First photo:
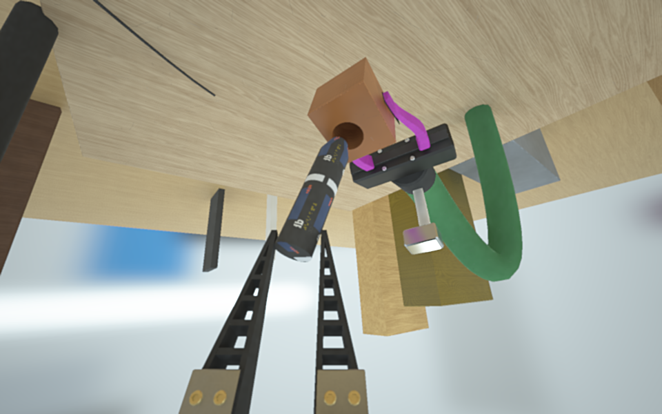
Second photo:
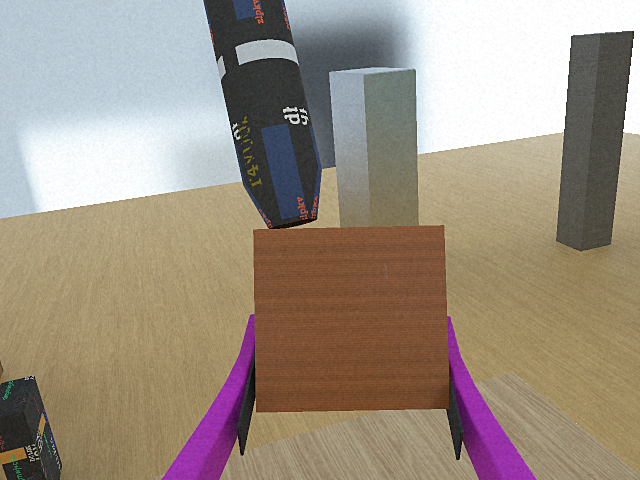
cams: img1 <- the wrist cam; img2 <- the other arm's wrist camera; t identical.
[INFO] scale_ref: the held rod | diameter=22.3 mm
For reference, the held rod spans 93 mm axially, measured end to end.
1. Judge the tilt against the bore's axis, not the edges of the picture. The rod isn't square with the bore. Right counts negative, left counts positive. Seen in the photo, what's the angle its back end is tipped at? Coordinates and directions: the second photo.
11°
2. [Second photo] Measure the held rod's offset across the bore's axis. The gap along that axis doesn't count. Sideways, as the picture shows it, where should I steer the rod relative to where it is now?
Further right
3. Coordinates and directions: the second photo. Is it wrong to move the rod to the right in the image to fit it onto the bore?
No
